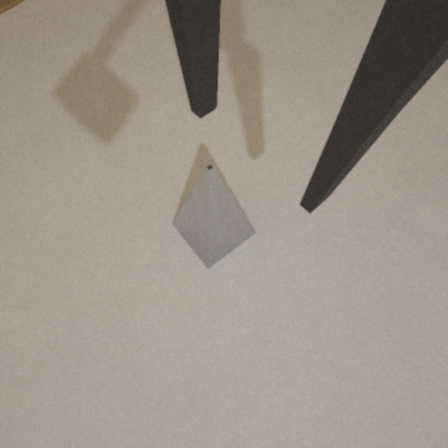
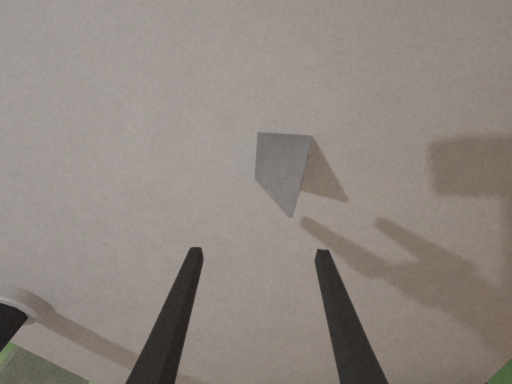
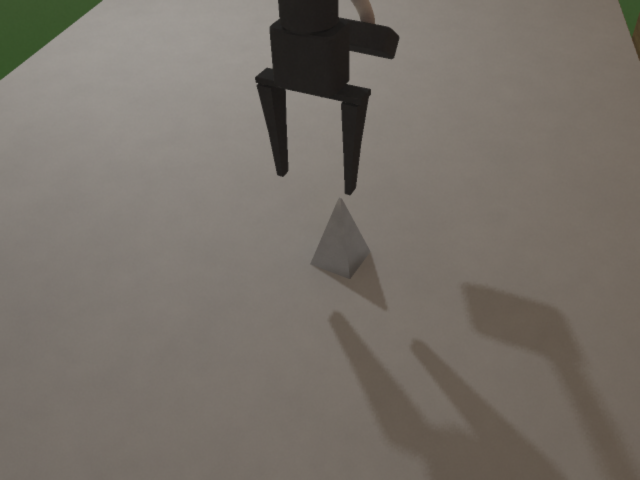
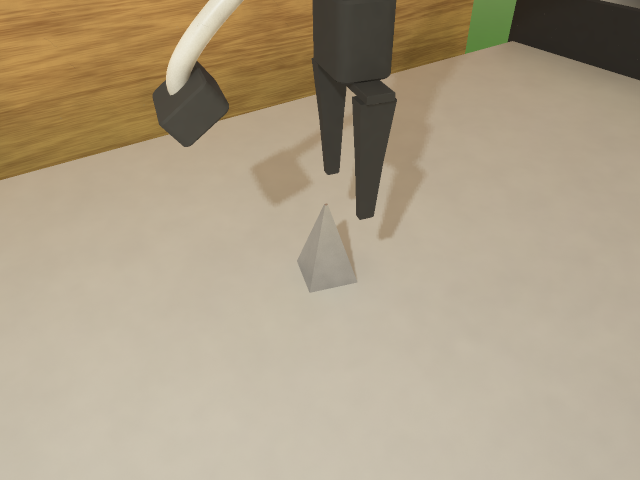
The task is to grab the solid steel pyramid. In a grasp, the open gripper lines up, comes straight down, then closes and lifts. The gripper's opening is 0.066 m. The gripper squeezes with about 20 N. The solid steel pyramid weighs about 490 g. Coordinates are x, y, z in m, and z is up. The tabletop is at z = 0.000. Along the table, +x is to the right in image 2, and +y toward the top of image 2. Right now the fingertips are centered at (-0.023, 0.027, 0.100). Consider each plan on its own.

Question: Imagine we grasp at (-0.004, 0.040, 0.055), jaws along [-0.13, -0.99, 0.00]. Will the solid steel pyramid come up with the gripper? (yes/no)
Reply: yes

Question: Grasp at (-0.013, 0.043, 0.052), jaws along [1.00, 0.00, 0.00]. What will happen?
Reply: It's held firmly, and lifts cleanly.

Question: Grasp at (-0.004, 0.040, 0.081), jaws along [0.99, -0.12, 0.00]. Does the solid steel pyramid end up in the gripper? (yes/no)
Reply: no

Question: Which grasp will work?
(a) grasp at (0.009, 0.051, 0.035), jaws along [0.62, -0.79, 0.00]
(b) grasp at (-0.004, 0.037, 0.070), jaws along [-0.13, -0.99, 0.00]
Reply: (b)

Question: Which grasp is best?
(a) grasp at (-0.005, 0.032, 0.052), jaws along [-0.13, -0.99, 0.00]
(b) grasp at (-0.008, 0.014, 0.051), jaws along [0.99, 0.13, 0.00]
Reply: (a)

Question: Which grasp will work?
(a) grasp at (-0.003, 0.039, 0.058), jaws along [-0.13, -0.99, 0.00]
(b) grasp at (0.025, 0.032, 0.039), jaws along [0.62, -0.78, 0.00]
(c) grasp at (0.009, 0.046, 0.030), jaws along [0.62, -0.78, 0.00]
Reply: (a)

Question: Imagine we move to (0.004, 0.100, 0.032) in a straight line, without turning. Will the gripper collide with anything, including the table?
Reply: No.

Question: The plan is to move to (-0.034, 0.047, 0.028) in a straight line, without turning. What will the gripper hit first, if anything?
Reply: The solid steel pyramid

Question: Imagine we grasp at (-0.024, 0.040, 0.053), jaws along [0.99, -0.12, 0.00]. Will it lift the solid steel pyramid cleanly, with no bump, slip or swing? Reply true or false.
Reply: true

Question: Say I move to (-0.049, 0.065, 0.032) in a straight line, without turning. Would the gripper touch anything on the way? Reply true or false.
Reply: true
